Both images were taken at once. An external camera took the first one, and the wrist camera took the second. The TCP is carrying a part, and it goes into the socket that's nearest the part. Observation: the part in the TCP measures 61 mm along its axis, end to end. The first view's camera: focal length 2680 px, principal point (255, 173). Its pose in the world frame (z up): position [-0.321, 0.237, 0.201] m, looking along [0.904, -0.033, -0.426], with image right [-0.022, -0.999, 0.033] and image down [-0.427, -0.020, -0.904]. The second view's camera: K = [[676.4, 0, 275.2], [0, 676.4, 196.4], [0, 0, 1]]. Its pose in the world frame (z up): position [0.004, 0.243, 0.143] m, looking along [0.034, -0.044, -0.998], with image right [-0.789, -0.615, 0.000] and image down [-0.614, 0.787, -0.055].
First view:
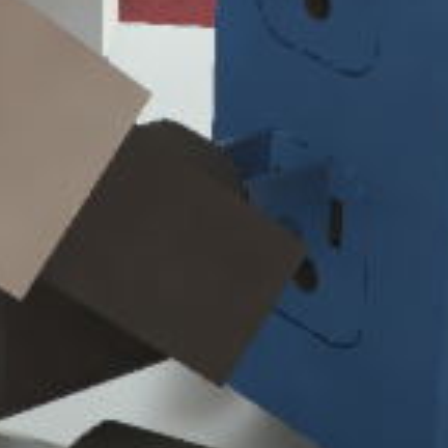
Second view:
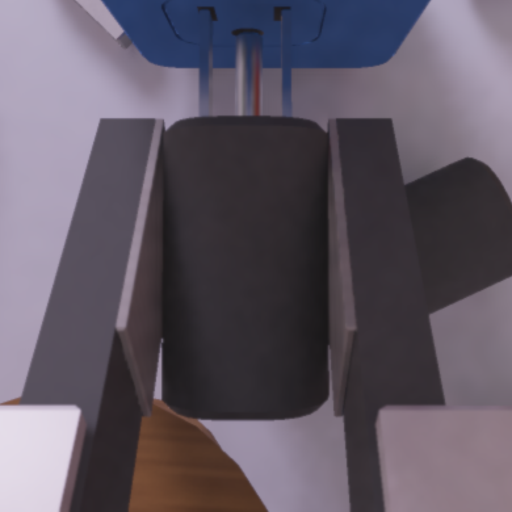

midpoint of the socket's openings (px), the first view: (305, 238)
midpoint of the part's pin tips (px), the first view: (295, 195)
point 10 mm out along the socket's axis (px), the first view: (253, 256)
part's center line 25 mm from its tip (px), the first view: (158, 240)
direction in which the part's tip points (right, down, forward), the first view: [0.77, -0.25, 0.58]
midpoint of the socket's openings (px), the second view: (246, 23)
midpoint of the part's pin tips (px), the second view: (247, 24)
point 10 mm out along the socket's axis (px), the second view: (245, 78)
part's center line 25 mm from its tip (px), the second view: (247, 174)
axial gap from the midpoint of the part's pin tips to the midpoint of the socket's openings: 2.8 mm
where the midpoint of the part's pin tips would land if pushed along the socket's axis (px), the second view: (247, 8)
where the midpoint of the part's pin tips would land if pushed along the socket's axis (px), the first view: (310, 190)
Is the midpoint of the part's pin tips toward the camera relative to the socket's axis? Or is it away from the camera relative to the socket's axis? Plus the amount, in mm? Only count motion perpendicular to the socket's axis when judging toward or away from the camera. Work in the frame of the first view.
5.0 mm toward
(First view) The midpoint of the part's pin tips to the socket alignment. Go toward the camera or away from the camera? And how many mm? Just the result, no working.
5.0 mm away
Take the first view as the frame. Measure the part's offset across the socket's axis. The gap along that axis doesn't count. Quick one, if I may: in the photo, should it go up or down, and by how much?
Down, 6.5 mm
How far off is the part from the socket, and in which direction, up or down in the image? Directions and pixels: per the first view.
6.5 mm up
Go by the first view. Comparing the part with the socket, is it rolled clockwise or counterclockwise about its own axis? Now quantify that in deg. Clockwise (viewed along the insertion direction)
0°
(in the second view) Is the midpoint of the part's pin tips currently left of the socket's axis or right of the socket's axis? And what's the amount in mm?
0.3 mm right
